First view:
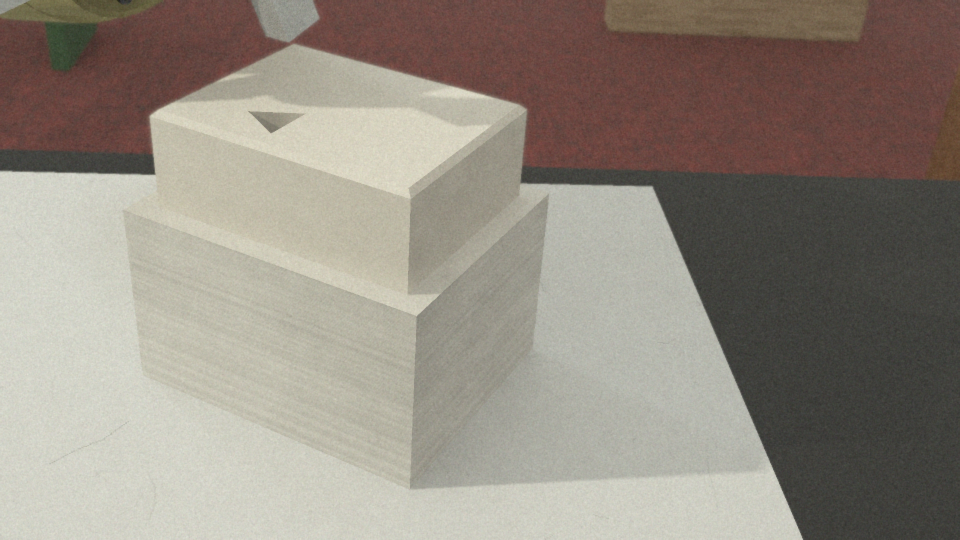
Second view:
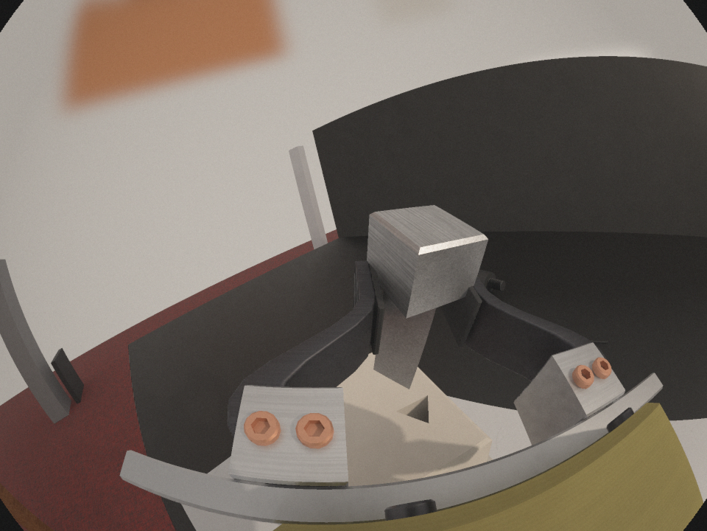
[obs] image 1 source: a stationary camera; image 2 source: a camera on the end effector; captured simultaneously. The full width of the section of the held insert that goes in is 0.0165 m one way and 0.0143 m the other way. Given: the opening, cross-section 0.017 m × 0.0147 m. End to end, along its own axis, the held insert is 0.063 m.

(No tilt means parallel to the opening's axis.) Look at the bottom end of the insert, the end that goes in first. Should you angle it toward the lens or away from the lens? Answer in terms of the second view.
toward
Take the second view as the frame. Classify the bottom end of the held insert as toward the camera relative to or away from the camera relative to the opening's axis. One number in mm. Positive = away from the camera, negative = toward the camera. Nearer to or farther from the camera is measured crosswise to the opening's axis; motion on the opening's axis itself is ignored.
0.7
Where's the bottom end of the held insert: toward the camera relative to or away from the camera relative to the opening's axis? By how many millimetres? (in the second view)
0.7 mm away
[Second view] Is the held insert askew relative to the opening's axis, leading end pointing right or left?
Left
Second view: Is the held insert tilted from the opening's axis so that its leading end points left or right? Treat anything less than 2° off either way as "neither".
Left
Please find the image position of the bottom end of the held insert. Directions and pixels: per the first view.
(291,32)
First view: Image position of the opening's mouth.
(275,119)
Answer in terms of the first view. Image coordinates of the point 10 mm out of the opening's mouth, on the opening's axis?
(273,87)
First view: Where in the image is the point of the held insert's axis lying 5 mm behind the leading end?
(284,15)
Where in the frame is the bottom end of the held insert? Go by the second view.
(397,371)
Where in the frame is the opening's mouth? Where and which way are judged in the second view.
(417,409)
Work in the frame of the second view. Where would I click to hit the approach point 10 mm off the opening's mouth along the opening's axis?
(415,395)
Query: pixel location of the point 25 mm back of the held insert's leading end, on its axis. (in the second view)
(407,328)
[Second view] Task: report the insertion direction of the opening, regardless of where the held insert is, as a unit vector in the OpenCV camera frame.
[0.23, 0.93, 0.30]
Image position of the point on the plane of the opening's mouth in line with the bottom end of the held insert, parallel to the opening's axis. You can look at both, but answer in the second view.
(404,410)
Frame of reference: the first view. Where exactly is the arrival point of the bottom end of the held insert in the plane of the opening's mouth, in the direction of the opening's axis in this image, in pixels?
(293,115)
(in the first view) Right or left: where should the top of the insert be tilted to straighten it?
right
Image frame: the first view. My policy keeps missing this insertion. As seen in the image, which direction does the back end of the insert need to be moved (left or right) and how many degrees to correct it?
Right, 20 degrees
